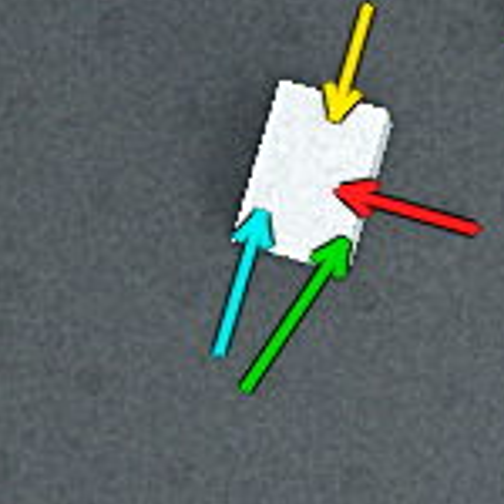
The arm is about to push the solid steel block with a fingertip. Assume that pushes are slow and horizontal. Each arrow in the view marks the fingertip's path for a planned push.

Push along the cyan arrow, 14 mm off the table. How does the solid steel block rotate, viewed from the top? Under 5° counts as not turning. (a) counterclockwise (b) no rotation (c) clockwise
c
